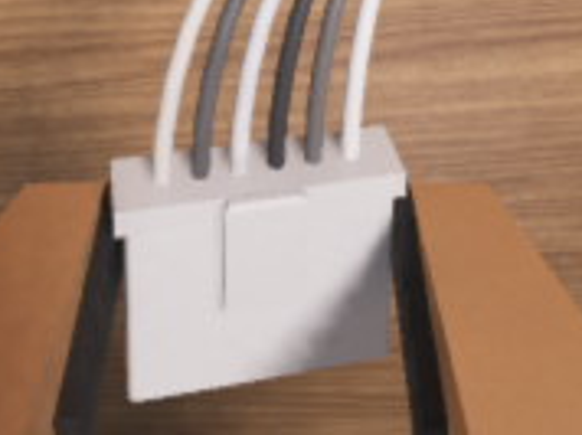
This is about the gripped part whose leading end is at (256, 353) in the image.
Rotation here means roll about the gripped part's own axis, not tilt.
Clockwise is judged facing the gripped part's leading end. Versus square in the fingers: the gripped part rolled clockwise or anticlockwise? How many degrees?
Clockwise, 11.7°
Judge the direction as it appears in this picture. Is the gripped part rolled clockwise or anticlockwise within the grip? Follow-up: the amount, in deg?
Anticlockwise, 11.7°
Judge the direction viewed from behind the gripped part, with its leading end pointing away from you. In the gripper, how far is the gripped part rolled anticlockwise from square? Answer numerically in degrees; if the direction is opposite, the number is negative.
11.7
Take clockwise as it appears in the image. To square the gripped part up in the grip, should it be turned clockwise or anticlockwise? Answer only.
Clockwise
